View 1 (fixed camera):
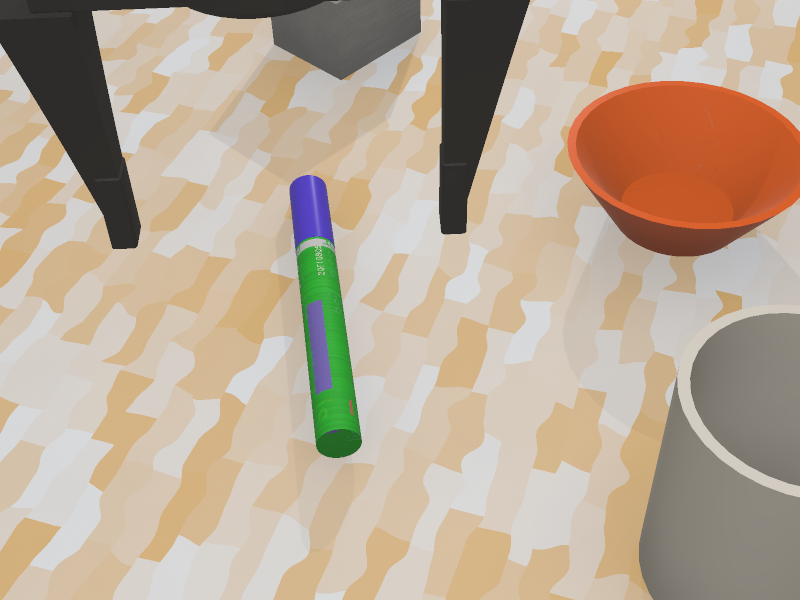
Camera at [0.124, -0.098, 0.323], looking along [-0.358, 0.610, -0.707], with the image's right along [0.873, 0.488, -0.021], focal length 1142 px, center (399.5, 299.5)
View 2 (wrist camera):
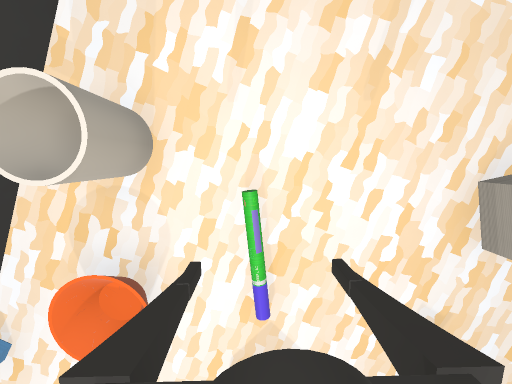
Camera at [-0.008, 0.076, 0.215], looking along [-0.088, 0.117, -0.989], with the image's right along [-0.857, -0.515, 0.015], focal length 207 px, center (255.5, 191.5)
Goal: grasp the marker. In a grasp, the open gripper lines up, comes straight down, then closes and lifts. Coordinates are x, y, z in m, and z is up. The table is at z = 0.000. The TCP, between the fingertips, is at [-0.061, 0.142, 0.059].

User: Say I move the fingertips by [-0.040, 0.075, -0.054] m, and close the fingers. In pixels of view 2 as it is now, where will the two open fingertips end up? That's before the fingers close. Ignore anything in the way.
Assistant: [211, 314] and [305, 312]

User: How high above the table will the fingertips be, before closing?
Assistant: 0.005 m

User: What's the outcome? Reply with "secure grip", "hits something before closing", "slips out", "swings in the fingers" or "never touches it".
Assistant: secure grip

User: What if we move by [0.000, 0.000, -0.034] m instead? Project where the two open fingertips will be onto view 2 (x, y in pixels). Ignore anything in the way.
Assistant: [210, 250] and [318, 248]

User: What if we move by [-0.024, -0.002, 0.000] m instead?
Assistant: [228, 281] and [357, 278]

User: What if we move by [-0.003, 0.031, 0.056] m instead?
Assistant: [154, 368] and [343, 363]

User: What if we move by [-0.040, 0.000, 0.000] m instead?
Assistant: [243, 291] and [371, 288]

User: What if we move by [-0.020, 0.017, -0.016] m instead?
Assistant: [216, 284] and [332, 282]

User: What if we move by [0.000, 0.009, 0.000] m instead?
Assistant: [196, 277] and [325, 274]

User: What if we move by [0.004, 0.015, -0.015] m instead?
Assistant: [193, 270] and [312, 268]
